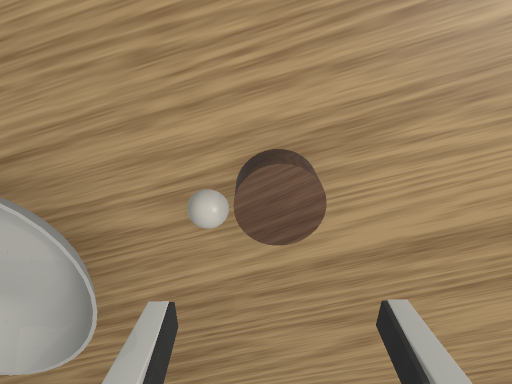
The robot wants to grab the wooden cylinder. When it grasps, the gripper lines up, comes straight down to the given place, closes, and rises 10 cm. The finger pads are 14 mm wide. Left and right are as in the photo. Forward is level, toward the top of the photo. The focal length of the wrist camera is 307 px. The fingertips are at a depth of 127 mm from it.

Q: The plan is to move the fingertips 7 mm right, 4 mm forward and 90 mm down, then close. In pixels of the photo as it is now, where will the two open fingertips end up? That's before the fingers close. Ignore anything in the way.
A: [216, 202] and [340, 202]

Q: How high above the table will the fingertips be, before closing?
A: 22 mm

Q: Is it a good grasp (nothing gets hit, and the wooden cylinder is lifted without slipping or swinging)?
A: Yes.
